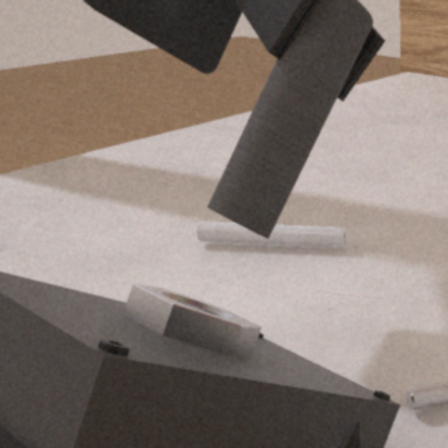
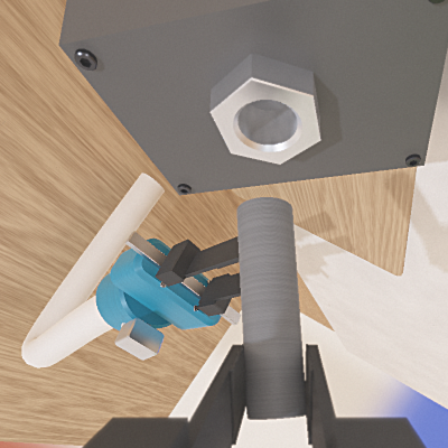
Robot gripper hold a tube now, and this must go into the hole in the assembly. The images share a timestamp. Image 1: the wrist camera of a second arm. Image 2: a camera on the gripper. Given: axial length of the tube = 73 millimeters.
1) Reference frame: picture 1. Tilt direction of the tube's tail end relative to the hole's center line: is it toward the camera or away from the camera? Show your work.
If it were straight, the tube would be seen about 91° from end-on
It's seen about 88° from end-on
Its tail end leans 91 - 88 = 3° toward the camera, so its leading end points away from the camera
Final answer: toward
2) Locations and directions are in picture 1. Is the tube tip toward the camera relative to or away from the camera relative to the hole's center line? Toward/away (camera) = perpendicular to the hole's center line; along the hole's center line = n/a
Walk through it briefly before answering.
Picture 1: leading end at (238, 223), hole at (200, 306)
Picture 2: leading end at (264, 210), hole at (267, 127)
Let g be the gap along the axis, d the offset away from picture 1's camera, and s the offset to the right in picture 1
s ≈ 2.5 mm
In picture 1 it looks 28.4 mm out along the axis: 0.99 g + 0.1 d = 28.4
In picture 2 it looks 26.6 mm out along the axis: 0.75 g - 0.6 d + 0.28 s = 26.6
Solving: g = 29.3 mm, d = -6.5 mm
Final answer: toward
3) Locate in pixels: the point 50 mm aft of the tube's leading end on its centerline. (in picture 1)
(309, 74)
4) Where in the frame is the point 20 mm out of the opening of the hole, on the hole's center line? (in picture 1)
(220, 247)
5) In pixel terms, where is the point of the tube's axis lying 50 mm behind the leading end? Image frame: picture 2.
(273, 348)
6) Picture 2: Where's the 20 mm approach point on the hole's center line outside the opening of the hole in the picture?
(267, 176)
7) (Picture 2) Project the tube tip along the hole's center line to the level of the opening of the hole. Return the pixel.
(266, 142)
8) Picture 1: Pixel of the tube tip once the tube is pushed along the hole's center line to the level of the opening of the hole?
(207, 310)
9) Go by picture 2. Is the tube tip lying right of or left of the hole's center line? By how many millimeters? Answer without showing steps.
left, 0.5 mm
